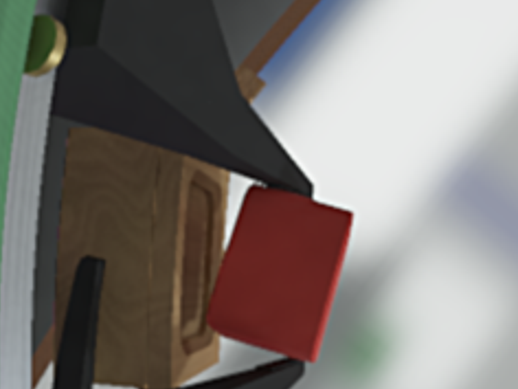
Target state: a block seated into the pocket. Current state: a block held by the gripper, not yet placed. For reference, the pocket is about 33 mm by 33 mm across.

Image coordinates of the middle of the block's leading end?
(234, 263)
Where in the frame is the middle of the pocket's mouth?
(203, 263)
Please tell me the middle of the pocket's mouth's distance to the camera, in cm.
15.0 cm
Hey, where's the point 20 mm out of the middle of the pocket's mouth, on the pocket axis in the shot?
(295, 269)
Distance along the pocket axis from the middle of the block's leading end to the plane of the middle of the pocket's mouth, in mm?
6.3 mm
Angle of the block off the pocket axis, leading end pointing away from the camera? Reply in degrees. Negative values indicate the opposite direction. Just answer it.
0
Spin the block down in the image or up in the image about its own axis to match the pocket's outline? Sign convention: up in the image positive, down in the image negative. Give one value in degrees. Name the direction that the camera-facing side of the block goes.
-11
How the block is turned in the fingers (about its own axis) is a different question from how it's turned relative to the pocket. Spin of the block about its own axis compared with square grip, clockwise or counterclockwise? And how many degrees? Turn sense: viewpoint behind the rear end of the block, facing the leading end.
clockwise, 11°
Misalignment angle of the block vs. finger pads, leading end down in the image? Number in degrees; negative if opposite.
-12
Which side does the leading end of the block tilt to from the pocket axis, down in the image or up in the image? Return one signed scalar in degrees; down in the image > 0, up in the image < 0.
-12
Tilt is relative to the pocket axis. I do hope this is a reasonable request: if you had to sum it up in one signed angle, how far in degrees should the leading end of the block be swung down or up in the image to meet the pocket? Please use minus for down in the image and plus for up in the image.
-12°
